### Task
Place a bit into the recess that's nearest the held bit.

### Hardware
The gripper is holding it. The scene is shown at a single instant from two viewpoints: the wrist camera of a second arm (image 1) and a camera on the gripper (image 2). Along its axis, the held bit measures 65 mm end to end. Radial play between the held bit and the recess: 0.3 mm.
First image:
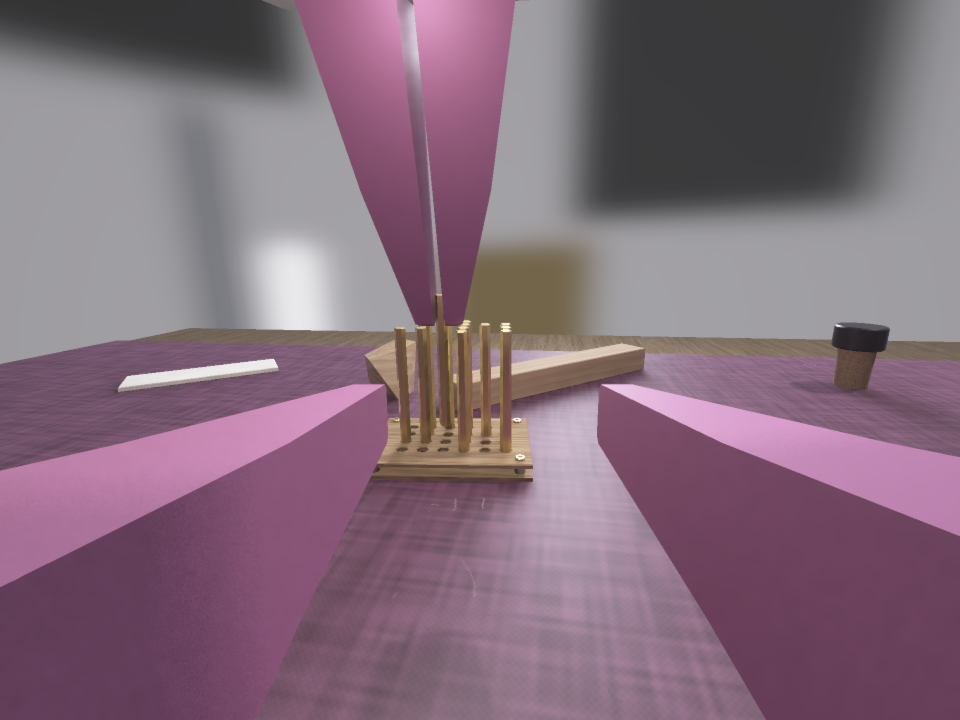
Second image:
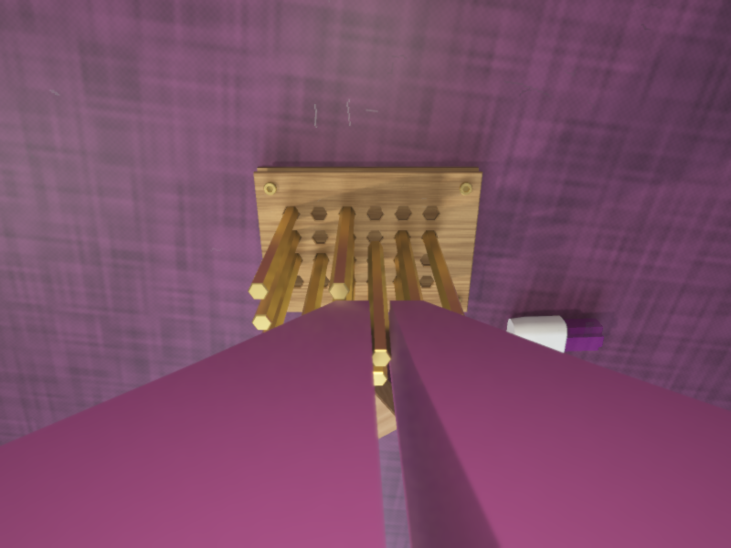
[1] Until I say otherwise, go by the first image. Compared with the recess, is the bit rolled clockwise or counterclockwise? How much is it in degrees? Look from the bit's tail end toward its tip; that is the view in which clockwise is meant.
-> 0 deg
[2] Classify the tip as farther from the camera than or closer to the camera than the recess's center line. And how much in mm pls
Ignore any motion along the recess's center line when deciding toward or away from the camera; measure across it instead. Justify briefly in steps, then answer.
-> The first image: tip at (445, 424), recess at (445, 441)
The second image: tip at (375, 246), recess at (375, 237)
Let g be the gap along the axis, d the offset away from the first image's camera, and s the offset to the right in the first image
s ≈ 0.0 mm
In the first image it looks 8.2 mm out along the axis: 0.91 g + 0.41 d = 8.2
In the second image it looks 3.3 mm out along the axis: 0.38 g + 0.92 d + 0.08 s = 3.3
Solving: g = 9.1 mm, d = -0.2 mm
So: 0.2 mm closer
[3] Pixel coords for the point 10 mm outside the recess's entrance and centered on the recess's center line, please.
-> (445, 422)
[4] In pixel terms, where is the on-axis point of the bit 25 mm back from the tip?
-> (443, 376)
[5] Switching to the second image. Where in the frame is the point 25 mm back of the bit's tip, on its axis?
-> (376, 279)
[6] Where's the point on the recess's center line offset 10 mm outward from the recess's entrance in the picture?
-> (375, 248)
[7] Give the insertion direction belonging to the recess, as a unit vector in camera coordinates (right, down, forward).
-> [0.00, -0.45, 0.89]
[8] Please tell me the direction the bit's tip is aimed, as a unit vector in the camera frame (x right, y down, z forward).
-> [0.00, -0.45, 0.89]
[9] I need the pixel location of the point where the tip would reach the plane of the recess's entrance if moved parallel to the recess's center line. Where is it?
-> (374, 237)
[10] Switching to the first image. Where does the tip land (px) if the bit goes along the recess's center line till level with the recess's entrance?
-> (445, 441)
